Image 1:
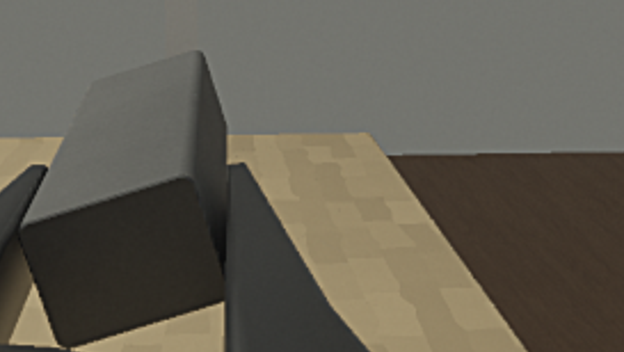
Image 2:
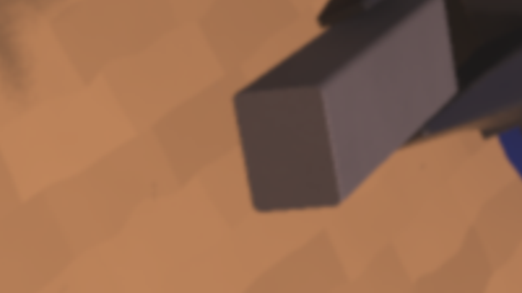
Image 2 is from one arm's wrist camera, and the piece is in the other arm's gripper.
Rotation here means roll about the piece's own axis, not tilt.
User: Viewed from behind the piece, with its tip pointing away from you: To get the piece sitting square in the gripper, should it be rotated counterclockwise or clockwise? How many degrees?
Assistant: Clockwise, 17°

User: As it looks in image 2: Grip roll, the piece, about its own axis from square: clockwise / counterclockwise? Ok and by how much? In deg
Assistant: Clockwise, 17°

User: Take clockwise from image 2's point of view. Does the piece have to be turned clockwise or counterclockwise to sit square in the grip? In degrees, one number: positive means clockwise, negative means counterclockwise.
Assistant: -17

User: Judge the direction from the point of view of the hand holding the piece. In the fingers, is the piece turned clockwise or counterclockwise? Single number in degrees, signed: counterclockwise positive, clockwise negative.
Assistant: 17
